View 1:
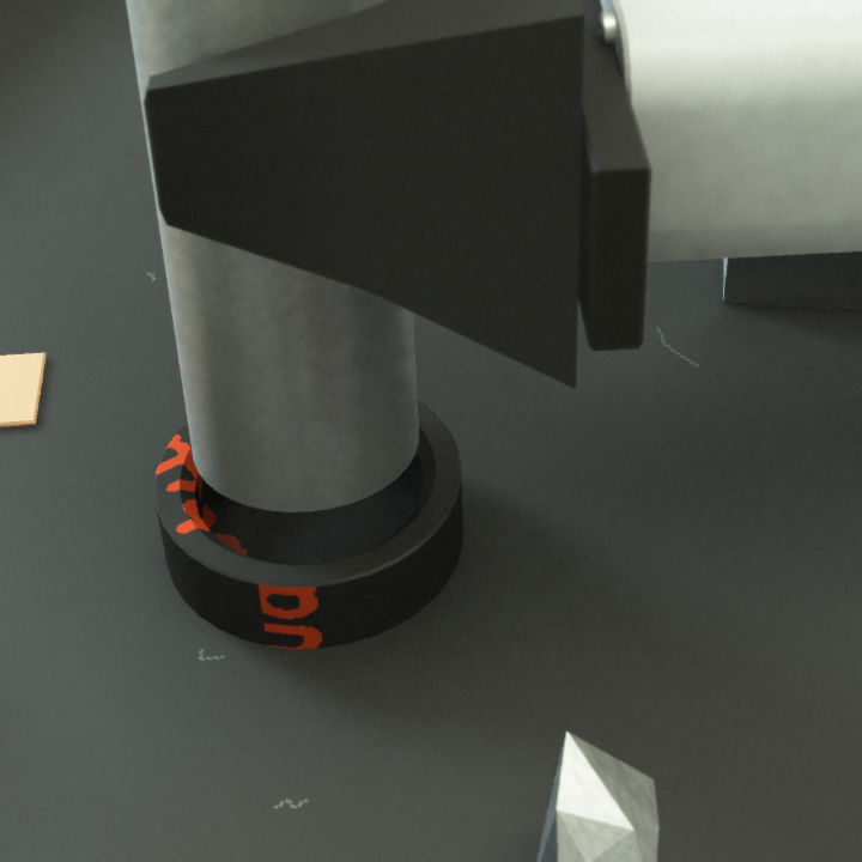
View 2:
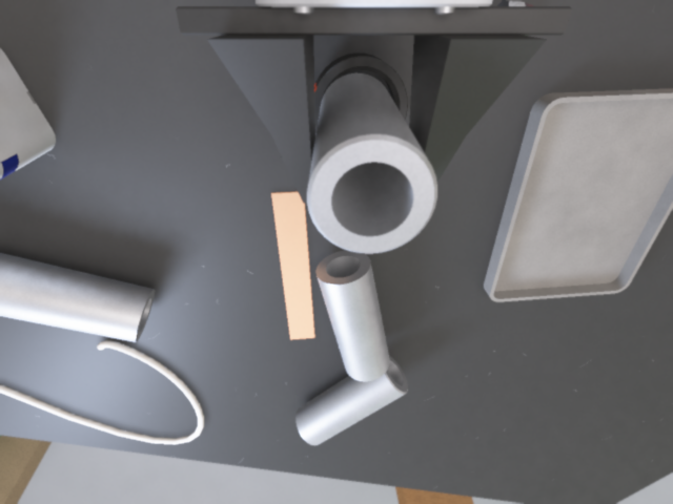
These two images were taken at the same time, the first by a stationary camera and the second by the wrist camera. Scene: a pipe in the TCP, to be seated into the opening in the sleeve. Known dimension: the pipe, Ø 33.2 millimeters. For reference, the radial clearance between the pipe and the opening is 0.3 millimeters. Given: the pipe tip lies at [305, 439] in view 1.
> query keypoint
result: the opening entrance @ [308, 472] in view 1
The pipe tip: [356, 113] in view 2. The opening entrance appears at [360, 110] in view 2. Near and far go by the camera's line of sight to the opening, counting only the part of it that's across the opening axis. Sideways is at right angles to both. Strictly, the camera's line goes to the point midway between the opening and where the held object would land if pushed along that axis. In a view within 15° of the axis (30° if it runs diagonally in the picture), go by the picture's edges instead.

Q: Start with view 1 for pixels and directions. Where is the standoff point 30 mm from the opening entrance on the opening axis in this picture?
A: [290, 311]
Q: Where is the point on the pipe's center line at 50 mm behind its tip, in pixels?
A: [276, 132]
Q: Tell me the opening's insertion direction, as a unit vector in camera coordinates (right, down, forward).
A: [0.03, 0.74, 0.67]
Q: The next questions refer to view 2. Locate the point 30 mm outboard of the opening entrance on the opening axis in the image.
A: [370, 128]
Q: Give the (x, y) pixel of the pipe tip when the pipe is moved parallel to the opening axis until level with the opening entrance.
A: [354, 110]
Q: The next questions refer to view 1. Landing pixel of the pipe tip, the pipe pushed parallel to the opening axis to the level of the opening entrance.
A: [308, 460]
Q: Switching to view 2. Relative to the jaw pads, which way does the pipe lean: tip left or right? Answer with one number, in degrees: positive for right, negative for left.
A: 0
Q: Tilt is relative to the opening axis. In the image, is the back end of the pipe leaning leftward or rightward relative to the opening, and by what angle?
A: Leftward, 4°
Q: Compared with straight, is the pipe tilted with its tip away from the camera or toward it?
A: It's tilted with its tip away from the camera.
